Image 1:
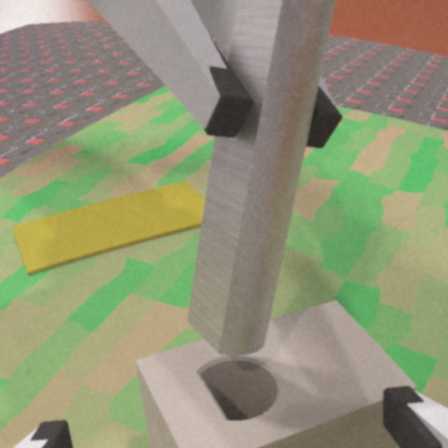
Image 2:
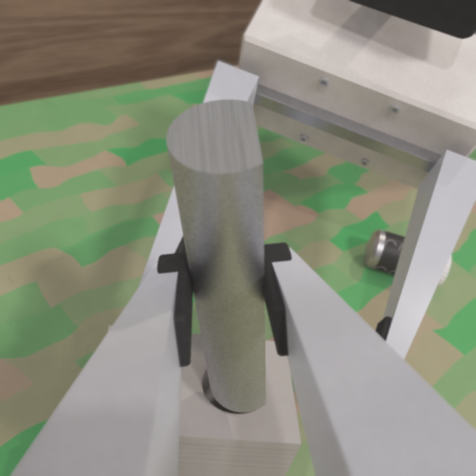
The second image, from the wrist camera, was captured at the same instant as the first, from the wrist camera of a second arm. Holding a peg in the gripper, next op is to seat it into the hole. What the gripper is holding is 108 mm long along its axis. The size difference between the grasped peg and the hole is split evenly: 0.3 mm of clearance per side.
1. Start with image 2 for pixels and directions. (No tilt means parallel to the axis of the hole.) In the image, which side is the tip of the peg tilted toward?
Right
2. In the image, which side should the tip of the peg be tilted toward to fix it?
Left
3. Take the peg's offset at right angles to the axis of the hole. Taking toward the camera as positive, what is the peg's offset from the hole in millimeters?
7.4 mm
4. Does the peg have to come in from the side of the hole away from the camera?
No
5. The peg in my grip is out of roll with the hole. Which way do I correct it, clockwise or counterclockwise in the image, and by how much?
Clockwise, by 3°.
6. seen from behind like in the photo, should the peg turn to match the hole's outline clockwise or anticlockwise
clockwise
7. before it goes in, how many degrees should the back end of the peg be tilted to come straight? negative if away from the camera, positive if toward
-14°
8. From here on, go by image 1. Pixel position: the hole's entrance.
(235, 386)
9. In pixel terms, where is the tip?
(223, 334)
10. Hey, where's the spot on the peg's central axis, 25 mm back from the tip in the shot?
(238, 250)
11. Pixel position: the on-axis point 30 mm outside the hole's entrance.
(236, 302)
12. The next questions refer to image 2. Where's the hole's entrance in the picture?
(234, 383)
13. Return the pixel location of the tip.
(243, 379)
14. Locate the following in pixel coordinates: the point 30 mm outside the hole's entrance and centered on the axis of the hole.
(251, 331)
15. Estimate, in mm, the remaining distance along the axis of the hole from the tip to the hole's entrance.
13.4 mm
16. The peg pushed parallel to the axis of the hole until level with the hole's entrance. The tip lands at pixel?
(235, 402)
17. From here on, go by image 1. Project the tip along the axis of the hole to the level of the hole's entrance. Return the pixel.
(223, 369)
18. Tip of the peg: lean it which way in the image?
Right
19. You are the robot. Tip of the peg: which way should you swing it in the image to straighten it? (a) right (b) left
a
